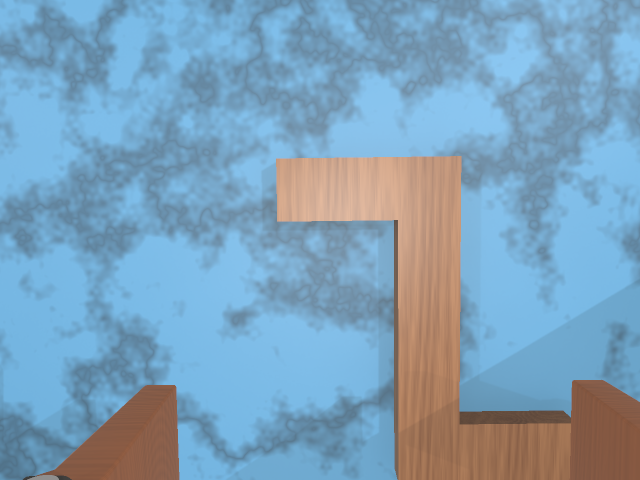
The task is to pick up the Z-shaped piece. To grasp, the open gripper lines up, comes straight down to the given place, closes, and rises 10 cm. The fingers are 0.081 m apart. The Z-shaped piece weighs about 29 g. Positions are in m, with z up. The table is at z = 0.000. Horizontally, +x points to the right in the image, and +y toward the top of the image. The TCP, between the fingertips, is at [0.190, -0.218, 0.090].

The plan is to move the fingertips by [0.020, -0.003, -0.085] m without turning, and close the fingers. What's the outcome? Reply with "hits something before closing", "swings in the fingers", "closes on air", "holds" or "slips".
holds

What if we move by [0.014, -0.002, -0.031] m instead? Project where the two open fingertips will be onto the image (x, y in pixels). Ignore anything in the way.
[262, 398] and [574, 394]

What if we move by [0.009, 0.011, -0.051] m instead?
[251, 330] and [529, 327]
